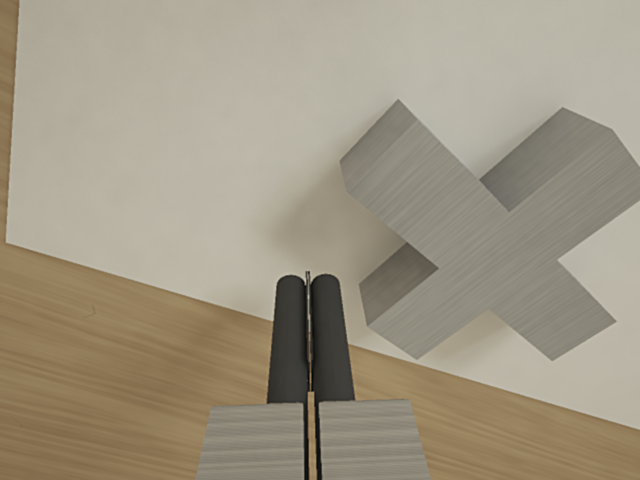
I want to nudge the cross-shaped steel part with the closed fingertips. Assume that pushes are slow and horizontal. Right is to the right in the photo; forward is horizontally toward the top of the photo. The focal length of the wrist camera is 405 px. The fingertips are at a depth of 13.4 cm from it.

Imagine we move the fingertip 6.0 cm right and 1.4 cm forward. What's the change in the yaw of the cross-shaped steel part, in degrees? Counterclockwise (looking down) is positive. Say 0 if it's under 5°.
0

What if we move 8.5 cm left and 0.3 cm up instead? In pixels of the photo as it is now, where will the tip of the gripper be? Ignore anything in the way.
[40, 298]

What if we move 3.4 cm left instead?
[203, 288]

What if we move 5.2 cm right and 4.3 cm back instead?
[443, 370]
